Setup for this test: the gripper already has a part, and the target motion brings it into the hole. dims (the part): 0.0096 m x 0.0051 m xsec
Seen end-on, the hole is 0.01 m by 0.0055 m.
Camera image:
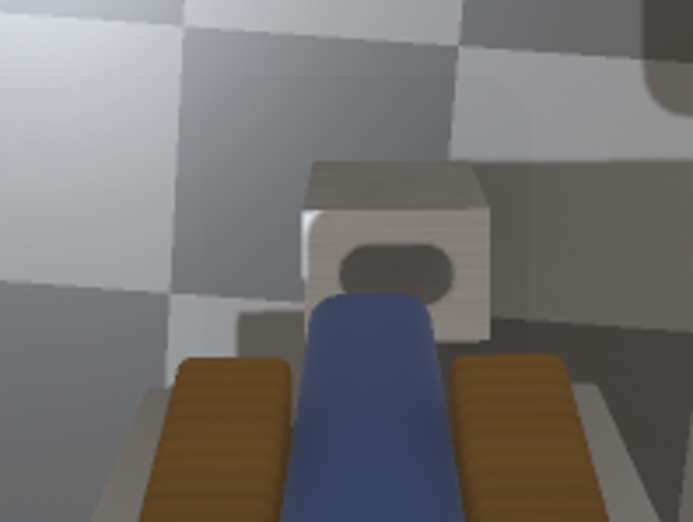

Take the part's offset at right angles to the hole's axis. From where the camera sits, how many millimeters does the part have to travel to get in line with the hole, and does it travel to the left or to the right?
2.3 mm, to the right
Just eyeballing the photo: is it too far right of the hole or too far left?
It's too far left.
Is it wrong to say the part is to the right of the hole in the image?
Yes
